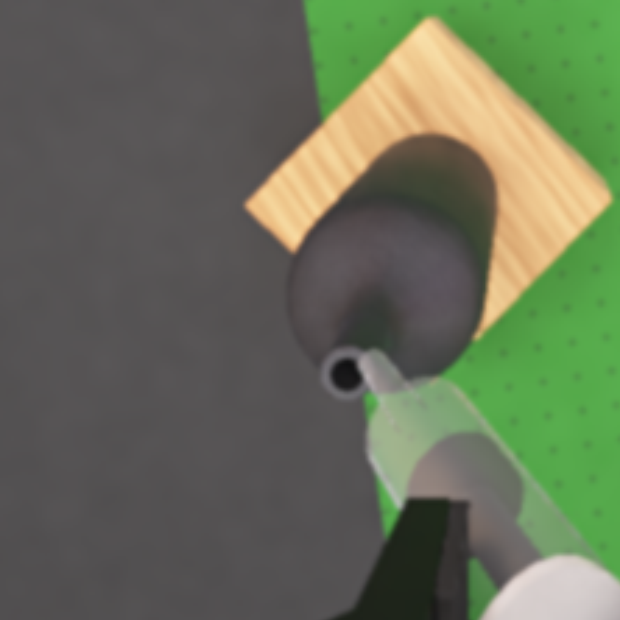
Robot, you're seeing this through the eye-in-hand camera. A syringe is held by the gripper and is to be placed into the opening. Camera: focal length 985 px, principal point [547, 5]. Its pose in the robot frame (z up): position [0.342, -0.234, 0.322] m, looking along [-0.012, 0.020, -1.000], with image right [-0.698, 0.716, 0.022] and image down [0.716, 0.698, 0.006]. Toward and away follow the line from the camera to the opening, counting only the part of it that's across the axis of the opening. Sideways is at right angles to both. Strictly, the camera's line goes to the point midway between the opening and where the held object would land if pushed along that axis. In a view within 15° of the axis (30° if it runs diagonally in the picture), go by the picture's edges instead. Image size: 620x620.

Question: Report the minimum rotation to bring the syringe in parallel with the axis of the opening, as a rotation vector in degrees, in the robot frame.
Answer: [25, 13, 0]

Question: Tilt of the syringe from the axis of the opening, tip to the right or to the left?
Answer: Left

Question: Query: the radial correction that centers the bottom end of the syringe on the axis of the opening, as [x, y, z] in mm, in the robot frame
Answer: [5.3, -0.9, 0.0]

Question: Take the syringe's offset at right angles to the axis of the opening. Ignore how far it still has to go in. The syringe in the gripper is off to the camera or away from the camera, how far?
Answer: To the camera, 5 mm.

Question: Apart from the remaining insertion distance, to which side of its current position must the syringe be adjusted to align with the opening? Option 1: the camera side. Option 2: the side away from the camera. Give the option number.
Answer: 2

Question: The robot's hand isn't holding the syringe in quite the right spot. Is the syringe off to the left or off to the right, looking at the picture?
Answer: It's off to the right.

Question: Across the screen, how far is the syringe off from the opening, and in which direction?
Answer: 3 mm to the right

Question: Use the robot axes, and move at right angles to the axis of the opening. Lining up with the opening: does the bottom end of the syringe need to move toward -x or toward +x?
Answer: +x
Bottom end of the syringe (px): [371, 361]
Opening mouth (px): [347, 374]
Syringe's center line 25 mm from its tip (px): [431, 446]
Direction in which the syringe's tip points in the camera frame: [-0.47, -0.14, 0.87]
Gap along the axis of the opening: 3 mm
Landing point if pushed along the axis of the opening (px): [374, 354]
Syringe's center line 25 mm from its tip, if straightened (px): [341, 432]
